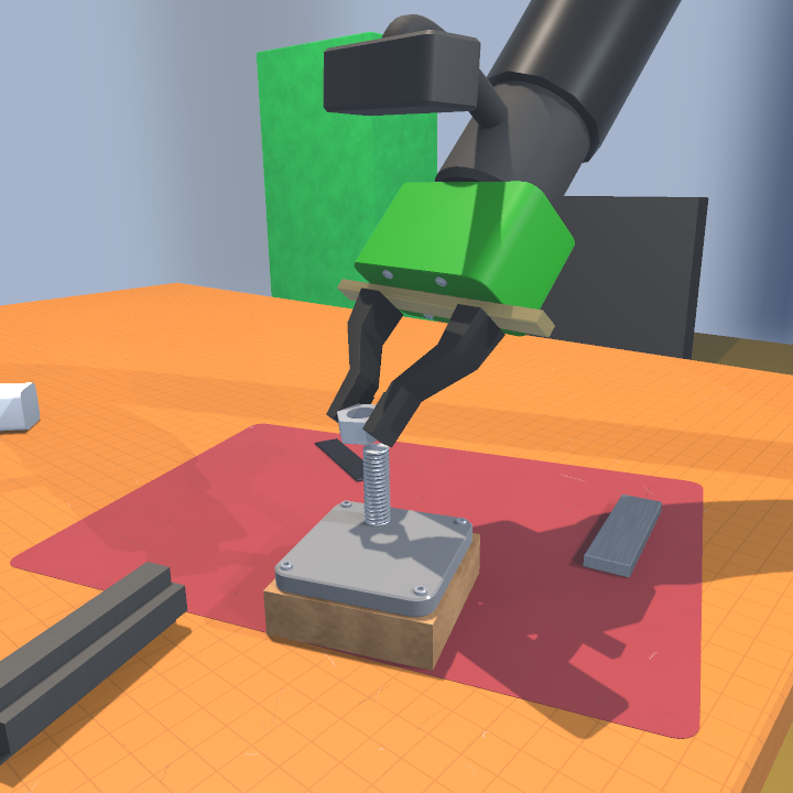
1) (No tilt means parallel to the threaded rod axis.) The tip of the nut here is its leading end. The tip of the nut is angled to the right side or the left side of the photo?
It is angled to the right side.

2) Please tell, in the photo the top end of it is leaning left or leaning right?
left

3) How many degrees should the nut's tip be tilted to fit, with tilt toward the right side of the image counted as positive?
-5°

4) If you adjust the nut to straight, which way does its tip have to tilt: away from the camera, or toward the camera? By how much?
Toward the camera, 4 degrees

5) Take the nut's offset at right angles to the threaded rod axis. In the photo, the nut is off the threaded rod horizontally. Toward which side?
The left side

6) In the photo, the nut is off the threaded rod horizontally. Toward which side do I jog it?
The right side

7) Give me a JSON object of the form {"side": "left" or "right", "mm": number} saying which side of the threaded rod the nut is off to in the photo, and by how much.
{"side": "left", "mm": 5.1}

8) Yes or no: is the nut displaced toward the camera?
Yes

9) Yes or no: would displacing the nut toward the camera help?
No

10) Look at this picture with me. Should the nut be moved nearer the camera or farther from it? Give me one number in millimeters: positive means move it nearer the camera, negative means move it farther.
-4.3 mm
